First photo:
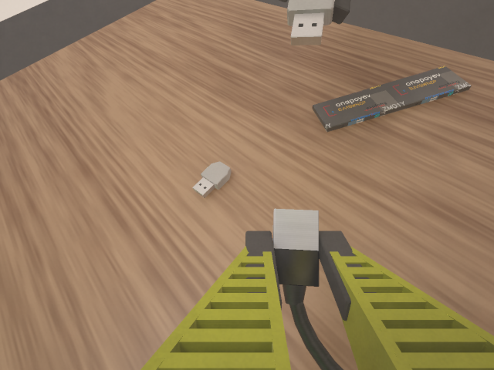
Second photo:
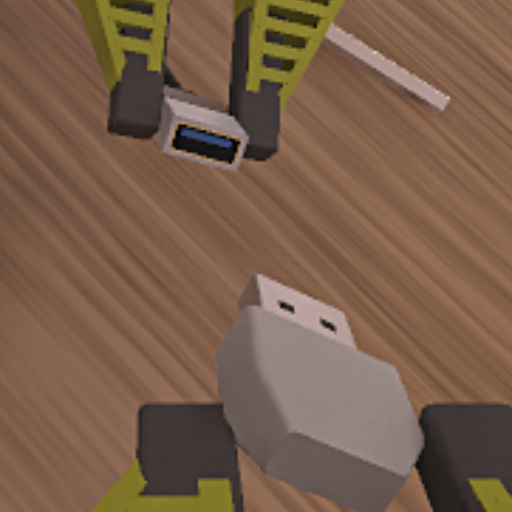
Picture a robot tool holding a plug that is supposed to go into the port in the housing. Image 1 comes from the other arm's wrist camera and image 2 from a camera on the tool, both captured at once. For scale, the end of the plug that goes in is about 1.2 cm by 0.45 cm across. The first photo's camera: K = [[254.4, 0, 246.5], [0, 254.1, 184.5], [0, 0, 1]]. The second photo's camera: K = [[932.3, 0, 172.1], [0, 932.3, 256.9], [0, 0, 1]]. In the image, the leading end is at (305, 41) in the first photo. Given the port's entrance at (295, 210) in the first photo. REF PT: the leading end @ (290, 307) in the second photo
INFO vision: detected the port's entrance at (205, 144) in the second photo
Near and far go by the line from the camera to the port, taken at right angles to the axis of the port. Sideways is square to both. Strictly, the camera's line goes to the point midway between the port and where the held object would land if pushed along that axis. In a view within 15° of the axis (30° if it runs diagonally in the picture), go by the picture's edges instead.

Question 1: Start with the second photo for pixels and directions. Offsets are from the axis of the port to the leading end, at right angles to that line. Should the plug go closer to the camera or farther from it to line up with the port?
Farther
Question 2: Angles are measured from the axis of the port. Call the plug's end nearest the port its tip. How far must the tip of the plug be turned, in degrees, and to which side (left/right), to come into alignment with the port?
8 degrees, left
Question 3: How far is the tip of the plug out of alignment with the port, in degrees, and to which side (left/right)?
8 degrees, right
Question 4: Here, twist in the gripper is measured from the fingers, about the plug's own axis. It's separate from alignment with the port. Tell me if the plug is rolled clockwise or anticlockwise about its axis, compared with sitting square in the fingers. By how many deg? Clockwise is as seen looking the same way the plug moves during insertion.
clockwise, 26°
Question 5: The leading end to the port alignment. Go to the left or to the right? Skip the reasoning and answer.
right
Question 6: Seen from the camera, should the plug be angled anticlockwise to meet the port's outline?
Yes
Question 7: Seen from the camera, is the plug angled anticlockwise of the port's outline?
No
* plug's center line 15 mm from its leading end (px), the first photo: (310, 12)
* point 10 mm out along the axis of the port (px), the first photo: (295, 182)
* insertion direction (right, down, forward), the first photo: [-0.05, 0.98, -0.21]
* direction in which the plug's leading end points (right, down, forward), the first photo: [-0.18, 0.95, -0.26]
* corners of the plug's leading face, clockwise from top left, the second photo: (254, 271), (344, 311), (325, 341), (236, 302)
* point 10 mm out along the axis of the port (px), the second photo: (216, 161)
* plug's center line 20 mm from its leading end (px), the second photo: (317, 406)
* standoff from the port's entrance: 68.3 mm
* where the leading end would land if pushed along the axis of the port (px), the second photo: (189, 136)
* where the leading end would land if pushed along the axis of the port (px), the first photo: (305, 211)
